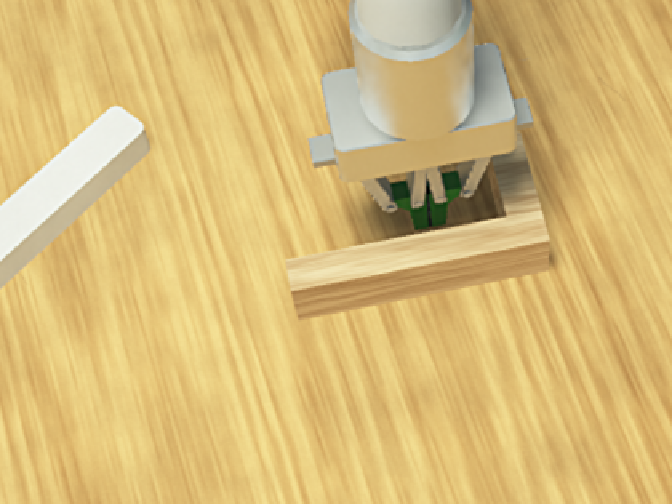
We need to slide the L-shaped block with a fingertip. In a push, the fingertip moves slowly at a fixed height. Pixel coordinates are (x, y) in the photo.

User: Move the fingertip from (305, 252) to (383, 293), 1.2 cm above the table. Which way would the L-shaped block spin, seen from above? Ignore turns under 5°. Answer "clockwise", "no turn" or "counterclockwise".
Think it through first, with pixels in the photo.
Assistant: In the photo, it goes mostly right.
The center of mass is at (445, 244). Projected to the push's height, it's at (445, 249).
The push's line passes below the center of mass.
Pushing right, below the center of mass, turns it counterclockwise.
Answer: counterclockwise
